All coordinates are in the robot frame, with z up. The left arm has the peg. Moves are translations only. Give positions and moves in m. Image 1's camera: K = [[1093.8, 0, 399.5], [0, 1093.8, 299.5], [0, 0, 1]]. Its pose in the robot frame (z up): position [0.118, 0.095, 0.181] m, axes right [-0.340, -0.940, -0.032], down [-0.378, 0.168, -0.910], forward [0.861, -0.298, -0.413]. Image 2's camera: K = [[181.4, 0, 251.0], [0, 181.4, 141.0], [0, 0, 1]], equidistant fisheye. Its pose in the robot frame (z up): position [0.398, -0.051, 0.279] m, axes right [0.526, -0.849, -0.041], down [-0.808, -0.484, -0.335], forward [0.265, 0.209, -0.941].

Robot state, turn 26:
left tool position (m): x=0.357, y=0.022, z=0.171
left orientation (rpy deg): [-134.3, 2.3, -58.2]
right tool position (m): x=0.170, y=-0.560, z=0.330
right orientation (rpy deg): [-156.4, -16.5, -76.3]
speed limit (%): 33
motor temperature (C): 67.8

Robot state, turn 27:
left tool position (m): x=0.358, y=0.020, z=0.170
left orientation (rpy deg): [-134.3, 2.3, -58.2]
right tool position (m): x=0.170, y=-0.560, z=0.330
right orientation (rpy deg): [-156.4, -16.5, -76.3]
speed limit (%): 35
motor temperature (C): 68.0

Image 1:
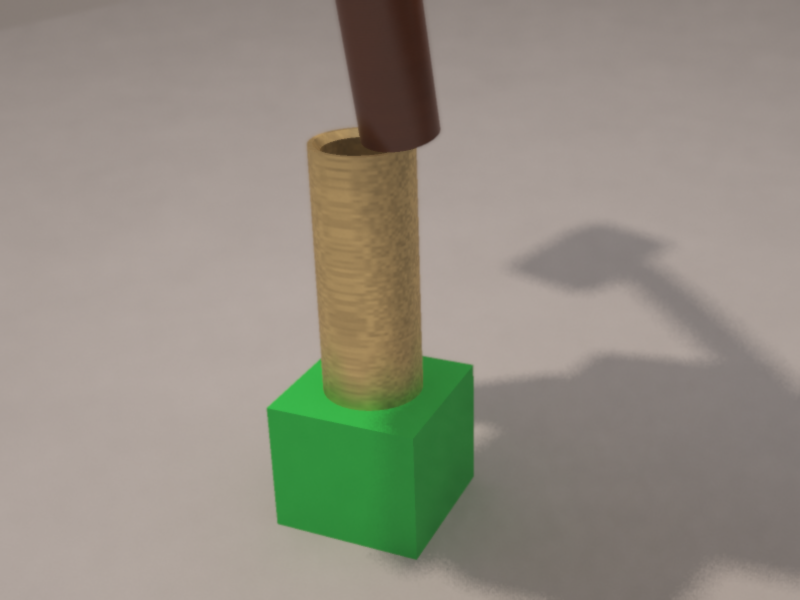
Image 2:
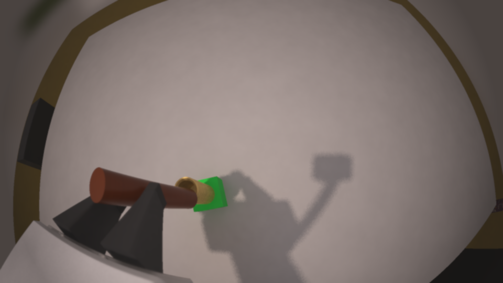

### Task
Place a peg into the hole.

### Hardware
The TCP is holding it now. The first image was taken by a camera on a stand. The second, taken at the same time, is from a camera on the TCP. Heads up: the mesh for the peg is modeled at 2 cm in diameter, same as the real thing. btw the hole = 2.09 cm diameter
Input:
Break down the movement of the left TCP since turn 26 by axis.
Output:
x=0.001, y=-0.002, z=-0.001
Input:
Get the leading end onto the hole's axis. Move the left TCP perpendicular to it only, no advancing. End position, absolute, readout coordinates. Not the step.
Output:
x=0.363, y=0.028, z=0.170
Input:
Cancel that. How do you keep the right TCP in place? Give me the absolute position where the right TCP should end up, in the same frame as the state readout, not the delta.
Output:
x=0.170, y=-0.560, z=0.330
